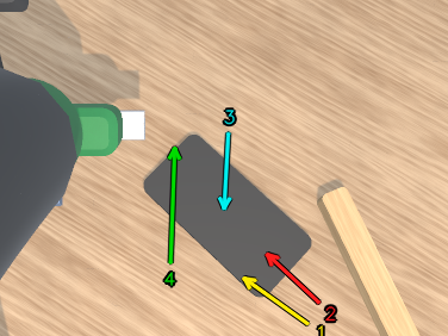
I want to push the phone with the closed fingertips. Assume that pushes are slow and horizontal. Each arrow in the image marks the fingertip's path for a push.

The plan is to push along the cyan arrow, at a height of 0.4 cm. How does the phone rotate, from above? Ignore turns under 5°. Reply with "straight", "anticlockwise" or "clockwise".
anticlockwise
